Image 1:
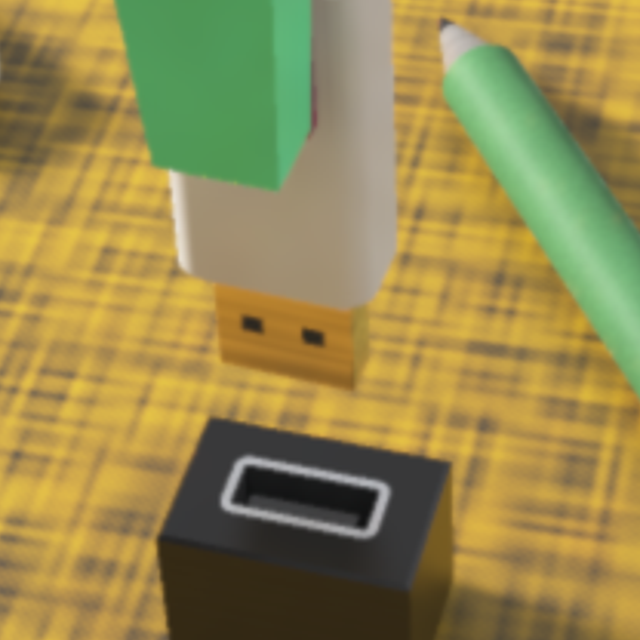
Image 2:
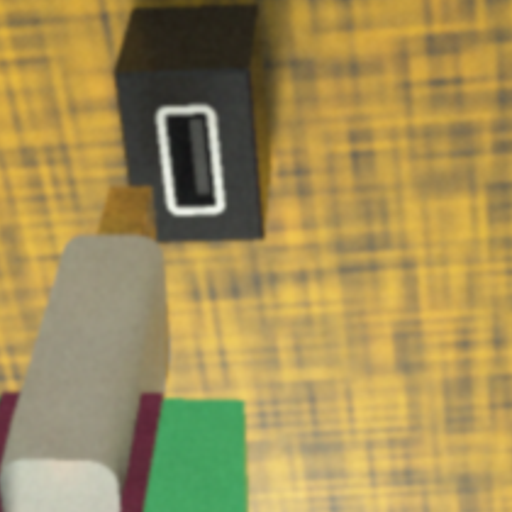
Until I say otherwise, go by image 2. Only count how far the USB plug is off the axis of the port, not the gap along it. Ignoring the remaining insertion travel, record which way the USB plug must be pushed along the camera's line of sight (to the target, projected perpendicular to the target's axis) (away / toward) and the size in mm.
Toward, 3.1 mm
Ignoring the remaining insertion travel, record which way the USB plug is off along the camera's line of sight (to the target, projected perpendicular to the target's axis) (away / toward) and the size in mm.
Away, 3.1 mm
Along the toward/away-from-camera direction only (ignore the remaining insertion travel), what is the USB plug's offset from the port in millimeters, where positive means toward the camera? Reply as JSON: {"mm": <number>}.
{"mm": -3.1}
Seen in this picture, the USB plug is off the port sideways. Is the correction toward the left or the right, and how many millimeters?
Toward the right, 4.4 mm
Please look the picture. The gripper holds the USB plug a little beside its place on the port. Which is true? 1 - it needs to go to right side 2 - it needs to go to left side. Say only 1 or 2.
1
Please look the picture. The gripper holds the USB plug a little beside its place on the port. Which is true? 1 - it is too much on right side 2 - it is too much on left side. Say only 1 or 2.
2
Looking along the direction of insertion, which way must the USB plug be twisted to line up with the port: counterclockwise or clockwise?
counterclockwise
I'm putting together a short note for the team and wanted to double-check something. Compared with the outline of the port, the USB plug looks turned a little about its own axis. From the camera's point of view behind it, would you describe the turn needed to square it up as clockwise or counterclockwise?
Counterclockwise
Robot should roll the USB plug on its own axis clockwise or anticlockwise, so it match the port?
anticlockwise
